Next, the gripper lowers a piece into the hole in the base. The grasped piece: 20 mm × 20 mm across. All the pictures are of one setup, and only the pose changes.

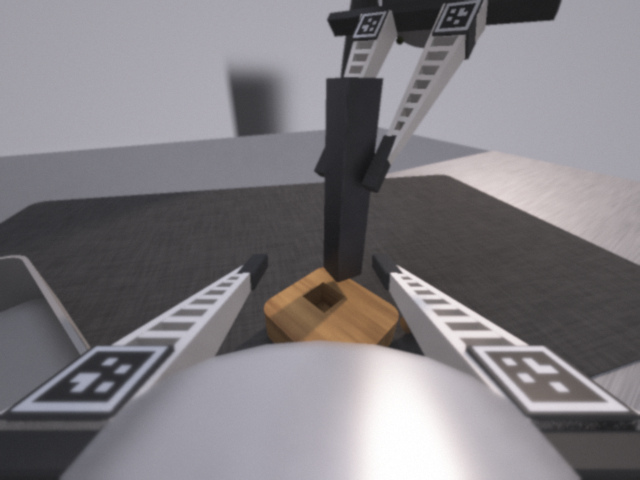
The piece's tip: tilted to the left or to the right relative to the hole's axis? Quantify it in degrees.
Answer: right, 2°
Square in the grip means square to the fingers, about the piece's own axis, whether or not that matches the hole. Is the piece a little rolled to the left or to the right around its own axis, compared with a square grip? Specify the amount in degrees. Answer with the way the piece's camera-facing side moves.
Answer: left, 23°
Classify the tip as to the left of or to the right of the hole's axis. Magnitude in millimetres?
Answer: right, 11 mm
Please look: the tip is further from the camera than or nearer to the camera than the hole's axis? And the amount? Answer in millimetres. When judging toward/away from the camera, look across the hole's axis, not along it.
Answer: further, 14 mm
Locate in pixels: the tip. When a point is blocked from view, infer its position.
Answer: [341, 270]

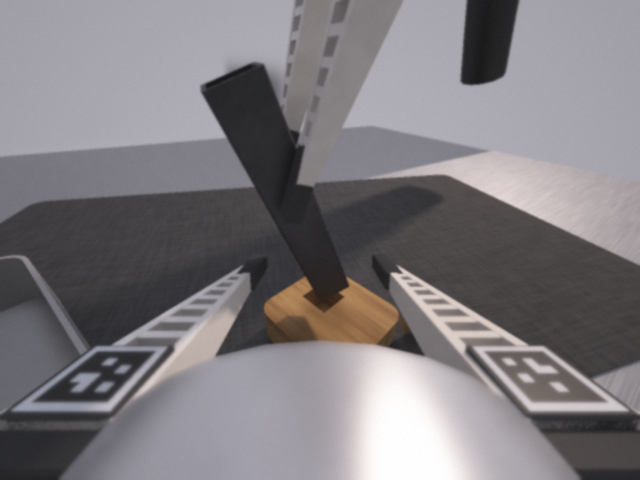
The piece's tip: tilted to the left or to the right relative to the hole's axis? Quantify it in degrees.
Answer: right, 18°
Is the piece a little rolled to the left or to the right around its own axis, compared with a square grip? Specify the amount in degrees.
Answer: 0°
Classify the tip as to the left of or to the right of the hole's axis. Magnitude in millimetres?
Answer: right, 3 mm
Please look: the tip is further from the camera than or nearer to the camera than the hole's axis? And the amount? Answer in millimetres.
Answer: nearer, 8 mm
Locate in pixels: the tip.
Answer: [328, 282]

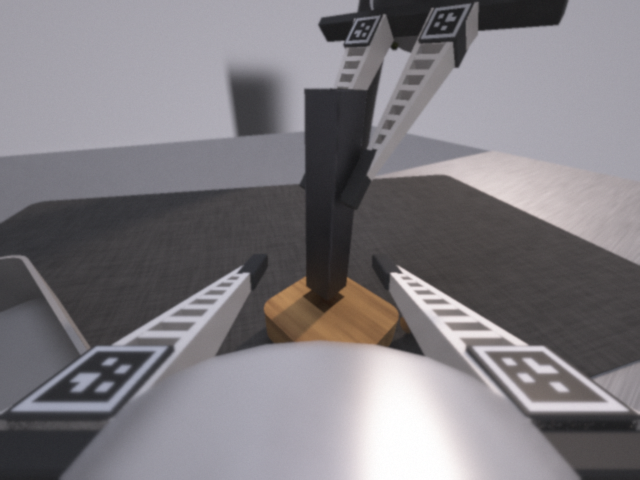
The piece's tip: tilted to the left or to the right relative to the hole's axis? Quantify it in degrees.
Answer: 0°
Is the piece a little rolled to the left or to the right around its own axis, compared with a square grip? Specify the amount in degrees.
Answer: 0°
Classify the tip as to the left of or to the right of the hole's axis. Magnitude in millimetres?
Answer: right, 1 mm
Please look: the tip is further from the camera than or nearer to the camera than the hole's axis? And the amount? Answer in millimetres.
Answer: further, 2 mm
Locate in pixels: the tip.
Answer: [326, 285]

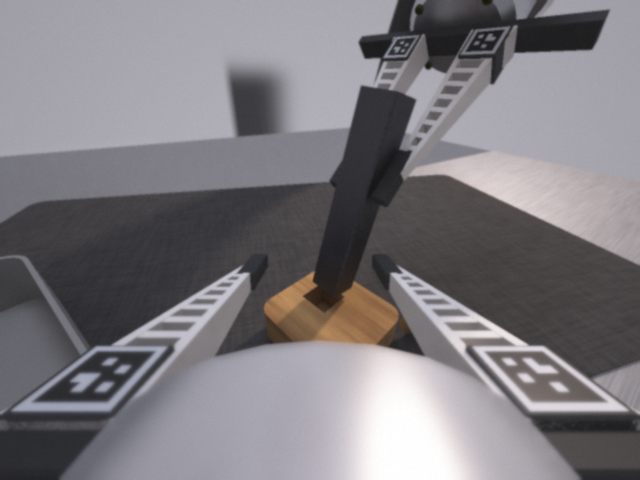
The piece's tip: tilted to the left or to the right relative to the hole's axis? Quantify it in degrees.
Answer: left, 10°
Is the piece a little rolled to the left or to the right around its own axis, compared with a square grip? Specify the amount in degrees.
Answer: right, 2°
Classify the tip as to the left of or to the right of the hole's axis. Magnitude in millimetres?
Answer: right, 5 mm
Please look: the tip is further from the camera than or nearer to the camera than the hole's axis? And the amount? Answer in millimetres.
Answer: further, 3 mm
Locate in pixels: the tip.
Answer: [332, 284]

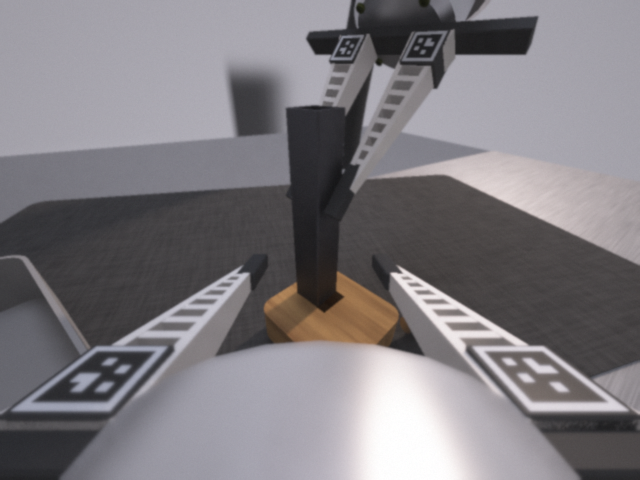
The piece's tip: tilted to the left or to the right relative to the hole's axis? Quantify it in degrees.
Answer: right, 2°
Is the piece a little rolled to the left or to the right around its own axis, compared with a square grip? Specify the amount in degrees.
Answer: 0°
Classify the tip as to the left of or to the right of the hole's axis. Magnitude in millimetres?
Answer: left, 5 mm
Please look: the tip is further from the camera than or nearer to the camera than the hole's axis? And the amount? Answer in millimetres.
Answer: further, 4 mm
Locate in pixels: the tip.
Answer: [316, 291]

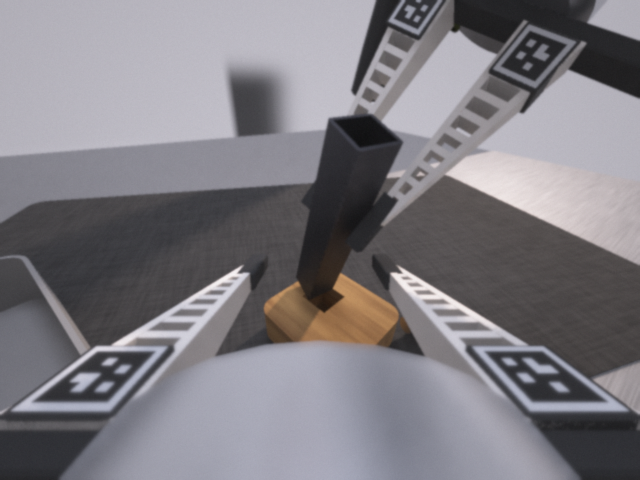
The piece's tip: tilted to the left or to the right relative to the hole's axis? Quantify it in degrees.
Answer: left, 9°
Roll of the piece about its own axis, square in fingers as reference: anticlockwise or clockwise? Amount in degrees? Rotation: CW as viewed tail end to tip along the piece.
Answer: clockwise, 14°
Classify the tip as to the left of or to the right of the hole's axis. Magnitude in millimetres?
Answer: left, 7 mm
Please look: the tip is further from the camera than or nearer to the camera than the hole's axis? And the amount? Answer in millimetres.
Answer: further, 8 mm
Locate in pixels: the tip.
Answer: [314, 282]

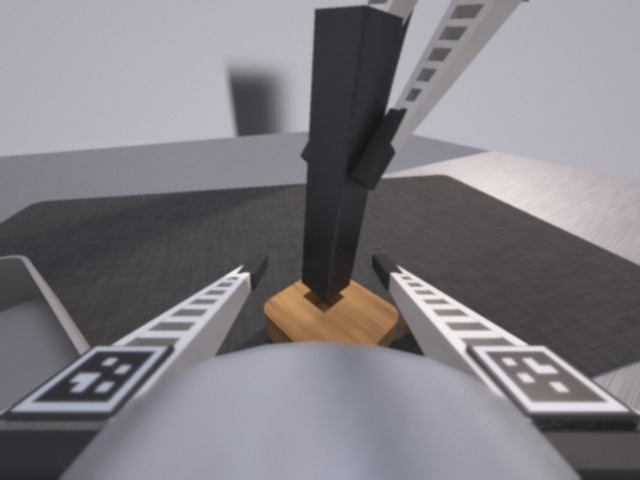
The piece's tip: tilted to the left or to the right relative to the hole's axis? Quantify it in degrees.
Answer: left, 3°
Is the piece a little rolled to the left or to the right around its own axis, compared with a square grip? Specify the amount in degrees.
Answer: 0°
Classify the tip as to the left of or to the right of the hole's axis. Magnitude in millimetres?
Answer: right, 1 mm
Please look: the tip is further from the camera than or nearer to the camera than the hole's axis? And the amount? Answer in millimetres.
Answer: nearer, 18 mm
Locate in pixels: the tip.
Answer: [325, 282]

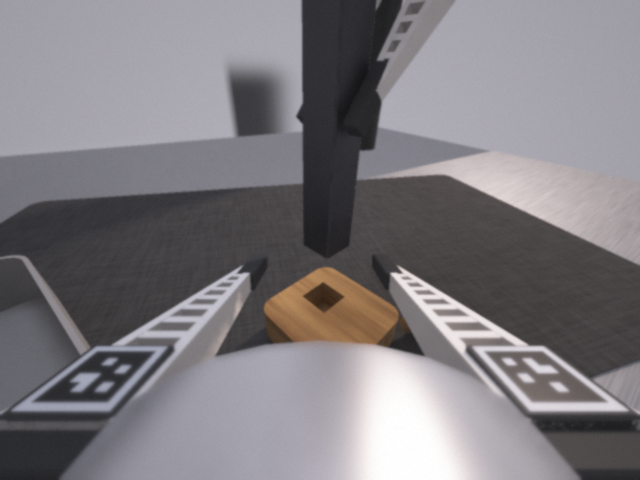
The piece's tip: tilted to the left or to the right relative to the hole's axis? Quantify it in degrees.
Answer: 0°
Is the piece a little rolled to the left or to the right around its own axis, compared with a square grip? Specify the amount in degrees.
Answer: 0°
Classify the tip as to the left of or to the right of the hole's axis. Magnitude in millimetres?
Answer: 0 mm
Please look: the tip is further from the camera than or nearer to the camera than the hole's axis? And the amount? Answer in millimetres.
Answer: 0 mm
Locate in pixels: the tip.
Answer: [326, 244]
